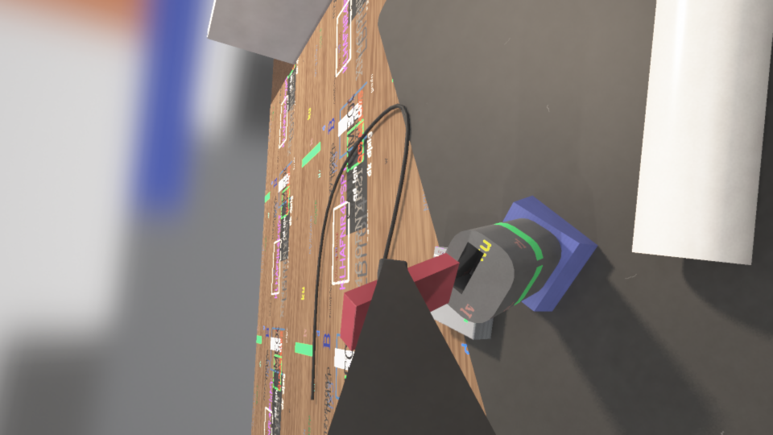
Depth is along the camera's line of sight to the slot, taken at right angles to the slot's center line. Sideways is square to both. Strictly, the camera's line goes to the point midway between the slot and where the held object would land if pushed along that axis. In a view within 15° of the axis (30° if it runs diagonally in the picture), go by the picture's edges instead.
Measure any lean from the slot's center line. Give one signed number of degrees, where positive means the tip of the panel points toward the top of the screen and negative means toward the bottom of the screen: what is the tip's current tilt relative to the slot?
3
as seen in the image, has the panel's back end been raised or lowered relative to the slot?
it's been lowered.
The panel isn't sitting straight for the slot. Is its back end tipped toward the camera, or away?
Away
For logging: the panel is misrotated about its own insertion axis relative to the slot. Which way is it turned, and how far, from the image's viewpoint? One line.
counterclockwise 6 degrees
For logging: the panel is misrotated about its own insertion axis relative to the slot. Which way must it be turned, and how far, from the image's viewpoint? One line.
clockwise 6 degrees
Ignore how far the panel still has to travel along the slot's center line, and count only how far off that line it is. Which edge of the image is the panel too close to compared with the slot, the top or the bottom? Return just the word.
bottom
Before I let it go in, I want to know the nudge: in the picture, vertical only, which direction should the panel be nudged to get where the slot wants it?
Up
